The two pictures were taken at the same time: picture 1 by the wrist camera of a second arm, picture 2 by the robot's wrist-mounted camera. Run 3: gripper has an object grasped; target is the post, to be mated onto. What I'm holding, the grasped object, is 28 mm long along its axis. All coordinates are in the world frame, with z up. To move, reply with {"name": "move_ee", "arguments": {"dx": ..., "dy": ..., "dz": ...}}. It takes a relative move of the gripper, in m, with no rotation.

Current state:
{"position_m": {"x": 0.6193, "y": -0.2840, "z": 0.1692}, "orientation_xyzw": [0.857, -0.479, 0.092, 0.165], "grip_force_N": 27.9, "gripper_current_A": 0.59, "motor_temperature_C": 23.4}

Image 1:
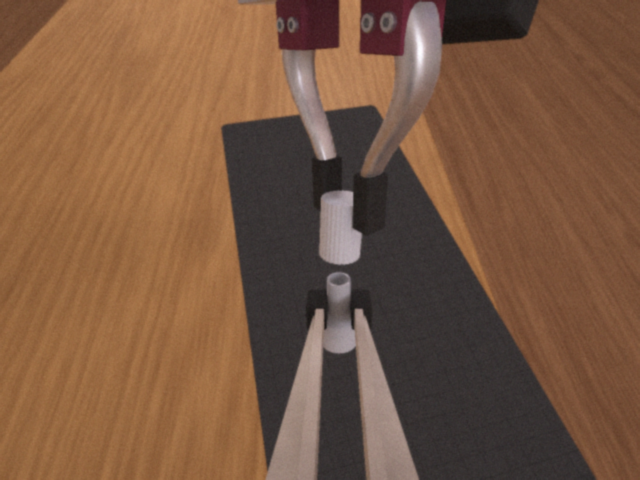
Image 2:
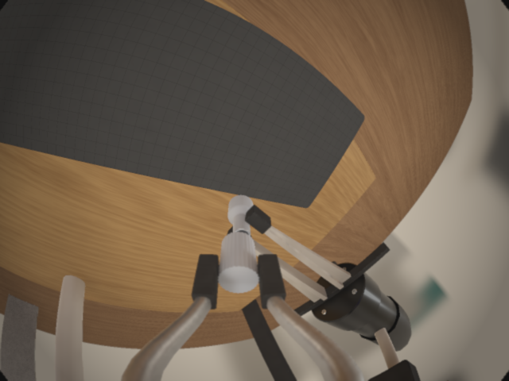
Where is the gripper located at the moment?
{"x": 0.6193, "y": -0.2840, "z": 0.1692}
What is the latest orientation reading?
[0.857, -0.479, 0.092, 0.165]
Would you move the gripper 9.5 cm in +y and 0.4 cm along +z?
{"name": "move_ee", "arguments": {"dx": 0.0000, "dy": 0.0950, "dz": 0.0040}}
